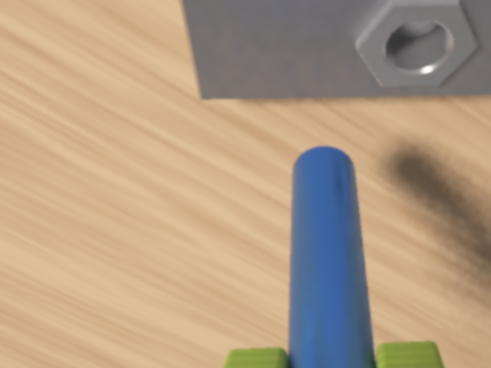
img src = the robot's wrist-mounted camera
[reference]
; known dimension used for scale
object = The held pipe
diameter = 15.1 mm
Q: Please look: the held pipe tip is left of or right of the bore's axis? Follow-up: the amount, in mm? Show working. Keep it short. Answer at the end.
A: Tip at [323, 173], bore at [417, 48]
Gap along the axis ≈ 27.2 mm
Pushed straight in, it lands at [320, 87]
Its miss has a component of 99.8 px left
Scale that way ≈ 4.07 px/mm
Offset = 99.8 / 4.07 = 24.5 mm
Answer: Left, 24.5 mm

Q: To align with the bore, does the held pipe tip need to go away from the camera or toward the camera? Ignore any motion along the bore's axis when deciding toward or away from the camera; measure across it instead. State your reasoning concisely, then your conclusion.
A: Tip at [323, 173], bore at [417, 48]
Gap along the axis ≈ 27.2 mm
Pushed straight in, it lands at [320, 87]
Its miss has a component of 27.2 px away from the camera
Scale that way ≈ 2.98 px/mm
Offset = 27.2 / 2.98 = 9.1 mm
Answer: Toward

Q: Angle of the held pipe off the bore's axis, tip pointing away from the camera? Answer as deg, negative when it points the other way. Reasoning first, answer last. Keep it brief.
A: If it were straight, the held pipe would be seen about 53° from end-on
It's seen about 33° from end-on
Its rear end leans 53 - 33 = 20° toward the camera, so its tip points away from the camera
Answer: +20

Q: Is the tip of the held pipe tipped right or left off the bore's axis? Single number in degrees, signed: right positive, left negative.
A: -2

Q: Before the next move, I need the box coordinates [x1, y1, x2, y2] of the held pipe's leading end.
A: [292, 145, 355, 199]

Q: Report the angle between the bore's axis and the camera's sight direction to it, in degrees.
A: 44°

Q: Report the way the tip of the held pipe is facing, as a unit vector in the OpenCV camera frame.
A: [0.01, -0.67, 0.75]
